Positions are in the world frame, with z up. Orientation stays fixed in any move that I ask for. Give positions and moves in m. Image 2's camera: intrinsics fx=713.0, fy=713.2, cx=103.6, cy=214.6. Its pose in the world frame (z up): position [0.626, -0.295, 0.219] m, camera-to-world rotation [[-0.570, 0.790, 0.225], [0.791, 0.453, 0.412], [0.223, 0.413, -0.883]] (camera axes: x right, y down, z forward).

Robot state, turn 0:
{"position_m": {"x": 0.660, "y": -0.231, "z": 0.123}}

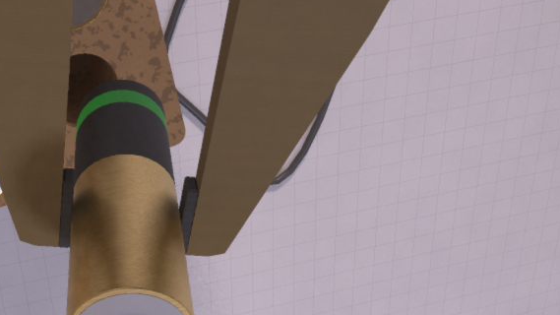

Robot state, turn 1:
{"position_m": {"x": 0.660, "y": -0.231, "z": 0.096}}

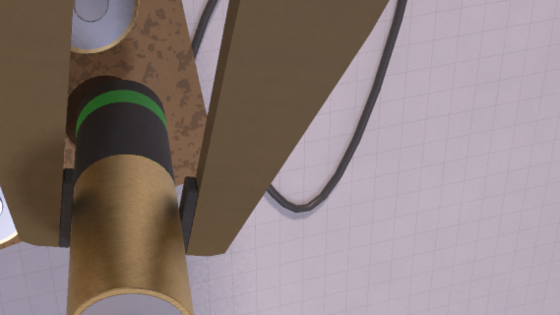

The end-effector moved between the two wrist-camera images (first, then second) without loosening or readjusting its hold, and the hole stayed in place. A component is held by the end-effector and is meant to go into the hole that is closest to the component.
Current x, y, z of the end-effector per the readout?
{"x": 0.660, "y": -0.231, "z": 0.096}

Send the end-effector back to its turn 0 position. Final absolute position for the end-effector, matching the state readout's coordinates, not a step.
{"x": 0.660, "y": -0.231, "z": 0.123}

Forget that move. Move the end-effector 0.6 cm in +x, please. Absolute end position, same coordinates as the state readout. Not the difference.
{"x": 0.666, "y": -0.231, "z": 0.096}
